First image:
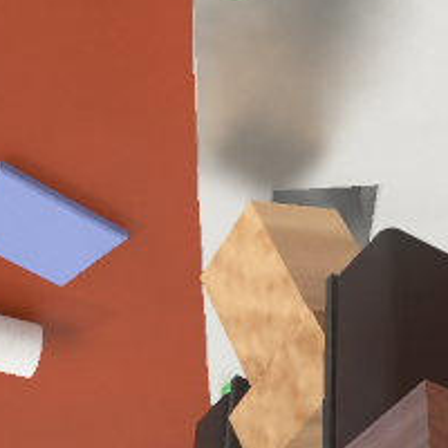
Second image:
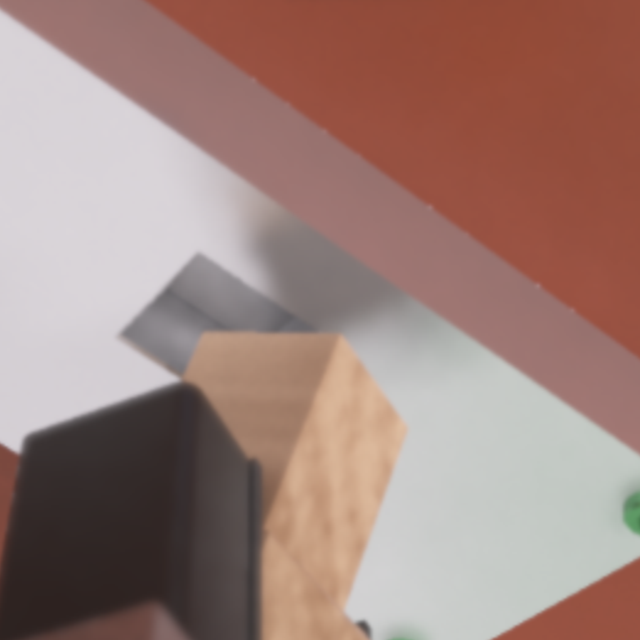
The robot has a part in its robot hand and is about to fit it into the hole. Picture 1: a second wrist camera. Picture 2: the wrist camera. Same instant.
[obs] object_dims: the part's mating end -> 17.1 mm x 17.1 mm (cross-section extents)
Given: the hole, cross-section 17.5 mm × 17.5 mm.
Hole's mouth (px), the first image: (323, 223)
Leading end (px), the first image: (268, 243)
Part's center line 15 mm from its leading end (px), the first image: (306, 315)
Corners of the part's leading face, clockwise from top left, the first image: (250, 199), (337, 210), (284, 282), (199, 277)
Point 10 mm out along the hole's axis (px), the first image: (330, 270)
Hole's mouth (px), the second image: (220, 338)
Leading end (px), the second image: (306, 380)
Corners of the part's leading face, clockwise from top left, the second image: (203, 332), (340, 333), (408, 428), (276, 421)
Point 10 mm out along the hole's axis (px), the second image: (200, 401)
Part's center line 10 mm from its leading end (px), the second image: (274, 460)
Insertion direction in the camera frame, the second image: [0.19, -0.69, 0.70]
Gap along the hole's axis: 9.0 mm
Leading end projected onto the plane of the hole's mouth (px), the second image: (320, 323)
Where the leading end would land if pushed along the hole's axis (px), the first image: (263, 200)

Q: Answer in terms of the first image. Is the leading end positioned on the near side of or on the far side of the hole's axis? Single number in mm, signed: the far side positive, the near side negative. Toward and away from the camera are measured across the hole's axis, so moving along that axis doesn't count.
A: -8.1

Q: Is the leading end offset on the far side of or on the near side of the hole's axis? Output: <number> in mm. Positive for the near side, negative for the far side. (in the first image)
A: +8.1

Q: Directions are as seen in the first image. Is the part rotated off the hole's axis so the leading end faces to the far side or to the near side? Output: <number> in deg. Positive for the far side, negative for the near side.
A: -1

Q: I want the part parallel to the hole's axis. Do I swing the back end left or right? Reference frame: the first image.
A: Left

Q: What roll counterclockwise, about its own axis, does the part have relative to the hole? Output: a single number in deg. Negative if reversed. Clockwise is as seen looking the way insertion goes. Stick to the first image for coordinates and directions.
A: -30

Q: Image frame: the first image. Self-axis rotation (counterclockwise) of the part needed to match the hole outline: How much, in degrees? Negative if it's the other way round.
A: +30

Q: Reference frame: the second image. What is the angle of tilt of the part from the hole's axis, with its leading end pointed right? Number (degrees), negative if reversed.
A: +6

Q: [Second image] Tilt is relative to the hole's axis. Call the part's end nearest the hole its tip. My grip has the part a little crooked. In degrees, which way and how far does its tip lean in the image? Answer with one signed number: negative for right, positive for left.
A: -6°
